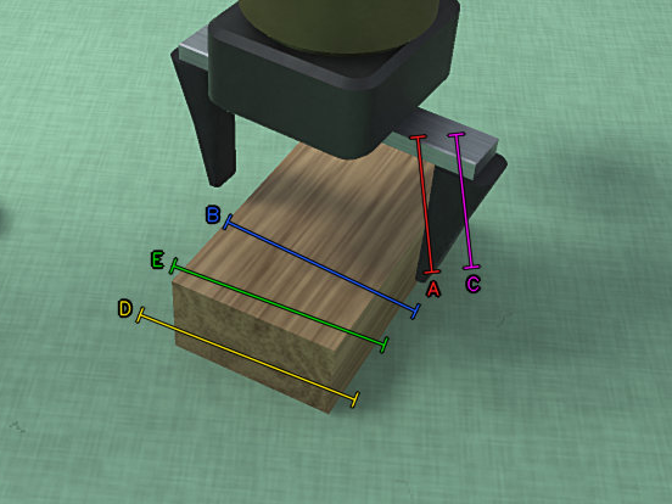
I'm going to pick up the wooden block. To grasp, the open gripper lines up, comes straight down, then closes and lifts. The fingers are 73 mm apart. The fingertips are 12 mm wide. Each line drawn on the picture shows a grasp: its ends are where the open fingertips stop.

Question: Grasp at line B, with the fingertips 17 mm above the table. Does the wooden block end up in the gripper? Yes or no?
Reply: Yes
